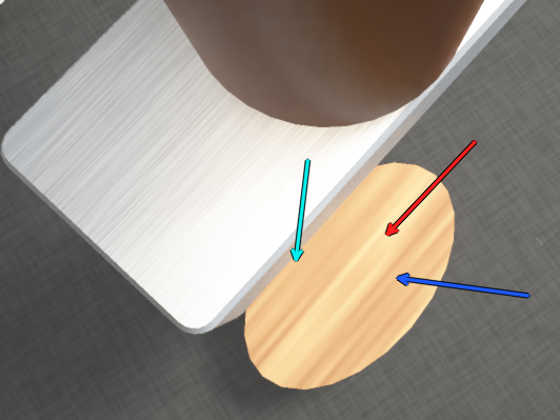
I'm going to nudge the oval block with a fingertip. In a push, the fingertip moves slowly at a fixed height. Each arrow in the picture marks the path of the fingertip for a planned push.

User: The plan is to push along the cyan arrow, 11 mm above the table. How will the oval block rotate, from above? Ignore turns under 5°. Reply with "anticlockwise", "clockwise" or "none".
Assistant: anticlockwise
